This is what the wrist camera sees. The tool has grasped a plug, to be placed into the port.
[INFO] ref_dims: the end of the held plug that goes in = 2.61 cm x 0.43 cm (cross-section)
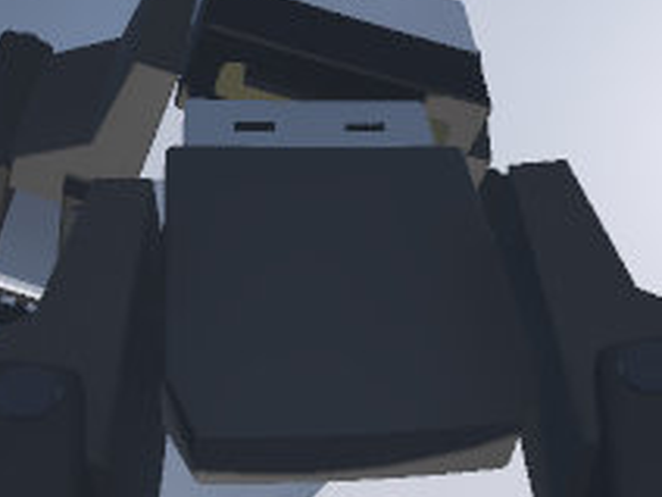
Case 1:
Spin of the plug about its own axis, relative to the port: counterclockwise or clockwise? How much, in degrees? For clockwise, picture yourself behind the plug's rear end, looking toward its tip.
Counterclockwise, 15°
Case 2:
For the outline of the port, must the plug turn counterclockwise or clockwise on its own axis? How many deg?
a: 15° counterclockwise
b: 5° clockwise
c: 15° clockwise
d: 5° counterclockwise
c
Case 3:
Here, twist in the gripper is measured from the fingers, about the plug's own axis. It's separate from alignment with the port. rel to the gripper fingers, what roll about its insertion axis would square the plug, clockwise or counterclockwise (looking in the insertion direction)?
counterclockwise
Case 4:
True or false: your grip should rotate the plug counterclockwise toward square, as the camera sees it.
True
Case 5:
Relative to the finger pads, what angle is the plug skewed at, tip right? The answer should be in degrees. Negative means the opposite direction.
-5
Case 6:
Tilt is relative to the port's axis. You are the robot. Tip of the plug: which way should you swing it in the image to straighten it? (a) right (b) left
a
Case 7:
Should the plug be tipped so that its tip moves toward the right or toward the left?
Its tip should move toward the right.
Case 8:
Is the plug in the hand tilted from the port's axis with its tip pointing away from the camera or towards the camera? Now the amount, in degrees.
Towards, 2°
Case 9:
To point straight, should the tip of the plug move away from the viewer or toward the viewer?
away
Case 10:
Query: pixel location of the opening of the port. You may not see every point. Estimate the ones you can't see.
(334, 110)
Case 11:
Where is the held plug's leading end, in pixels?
(304, 115)
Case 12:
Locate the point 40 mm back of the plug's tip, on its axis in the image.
(351, 411)
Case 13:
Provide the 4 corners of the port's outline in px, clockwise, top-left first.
(225, 58), (454, 123), (437, 156), (211, 94)
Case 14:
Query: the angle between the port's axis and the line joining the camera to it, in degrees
36°
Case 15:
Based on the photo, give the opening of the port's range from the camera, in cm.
11.7 cm
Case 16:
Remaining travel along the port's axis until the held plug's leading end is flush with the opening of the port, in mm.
1.8 mm
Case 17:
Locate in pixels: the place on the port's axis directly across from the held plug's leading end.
(335, 120)
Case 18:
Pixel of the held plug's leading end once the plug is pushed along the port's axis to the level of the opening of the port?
(304, 105)
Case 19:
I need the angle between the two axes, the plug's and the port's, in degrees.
5°
